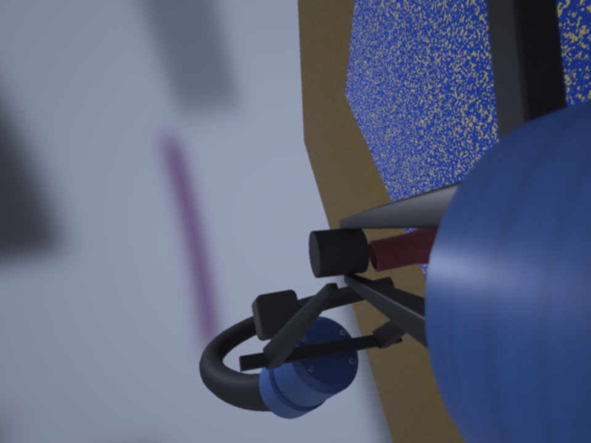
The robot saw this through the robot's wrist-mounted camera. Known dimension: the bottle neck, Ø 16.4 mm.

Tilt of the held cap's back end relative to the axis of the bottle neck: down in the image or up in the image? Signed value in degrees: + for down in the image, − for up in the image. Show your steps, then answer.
Leading end at [360, 249]
20 mm back along its center line: [322, 253]
If it were straight, that would be at [321, 257]
The difference has a component of 3.9 px up in the image
At about 2.0 px/mm, that's 3.9 / 2.0 = 2.0 mm
Its back end leans asin(2.0 / 20) = 6° that way, so its leading end points down in the image
Answer: -6
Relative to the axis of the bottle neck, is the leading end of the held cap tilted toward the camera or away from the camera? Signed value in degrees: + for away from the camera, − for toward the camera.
8
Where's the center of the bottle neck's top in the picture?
[372, 256]
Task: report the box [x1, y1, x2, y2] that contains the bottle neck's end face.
[367, 241, 378, 272]
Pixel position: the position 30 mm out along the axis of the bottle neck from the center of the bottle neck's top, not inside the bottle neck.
[315, 268]
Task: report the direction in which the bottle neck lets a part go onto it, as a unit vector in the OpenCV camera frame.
[0.98, -0.20, 0.06]
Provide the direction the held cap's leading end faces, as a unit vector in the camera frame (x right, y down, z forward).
[0.98, -0.08, 0.18]
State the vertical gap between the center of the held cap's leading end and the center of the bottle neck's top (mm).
6.0 mm
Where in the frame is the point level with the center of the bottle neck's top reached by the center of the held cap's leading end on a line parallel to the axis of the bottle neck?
[371, 247]
